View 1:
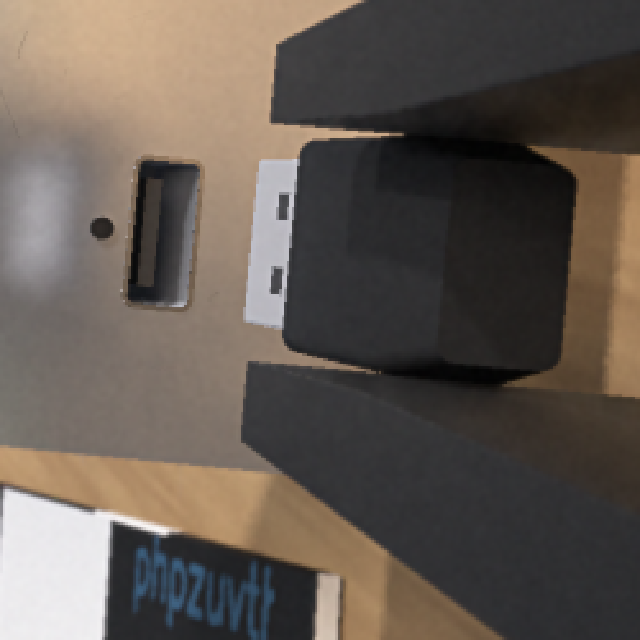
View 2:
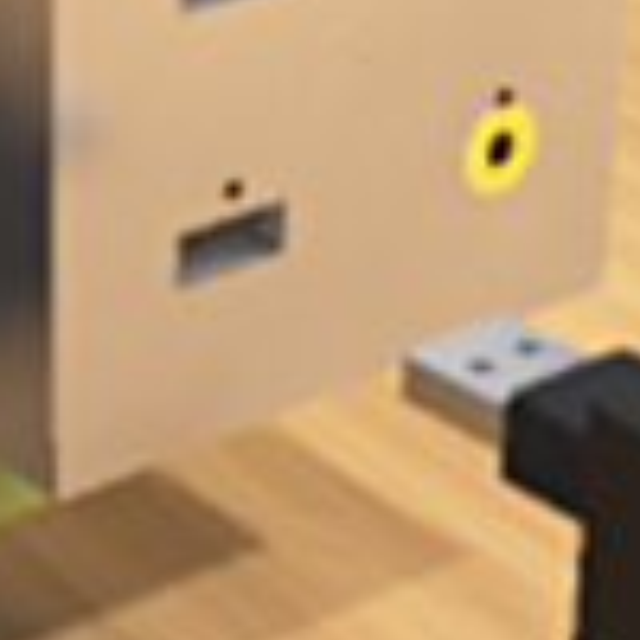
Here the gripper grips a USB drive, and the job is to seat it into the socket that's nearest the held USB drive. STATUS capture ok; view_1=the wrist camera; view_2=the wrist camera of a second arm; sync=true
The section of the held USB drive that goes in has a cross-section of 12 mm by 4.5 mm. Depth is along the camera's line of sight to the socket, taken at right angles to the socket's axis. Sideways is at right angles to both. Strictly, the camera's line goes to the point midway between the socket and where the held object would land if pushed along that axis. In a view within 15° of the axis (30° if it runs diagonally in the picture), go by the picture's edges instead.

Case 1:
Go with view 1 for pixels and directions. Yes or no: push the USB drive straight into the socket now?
Yes. It's lined up and straight, so guide it straight in.
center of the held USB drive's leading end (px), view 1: [281, 243]
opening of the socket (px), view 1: [163, 233]
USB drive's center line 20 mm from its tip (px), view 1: [405, 255]
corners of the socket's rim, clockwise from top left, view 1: [139, 159], [200, 164], [186, 308], [126, 302]
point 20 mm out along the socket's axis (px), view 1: [246, 241]
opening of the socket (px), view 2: [231, 243]
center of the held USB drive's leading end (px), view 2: [452, 355]
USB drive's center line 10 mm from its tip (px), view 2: [542, 402]
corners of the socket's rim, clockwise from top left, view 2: [177, 236], [284, 199], [283, 250], [176, 288]
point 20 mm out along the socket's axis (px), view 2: [387, 324]
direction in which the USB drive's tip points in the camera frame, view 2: [-0.55, -0.30, 0.78]
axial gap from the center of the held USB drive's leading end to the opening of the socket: 27.6 mm
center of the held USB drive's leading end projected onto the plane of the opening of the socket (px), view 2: [231, 240]
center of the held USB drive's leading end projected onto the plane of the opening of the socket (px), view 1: [160, 232]
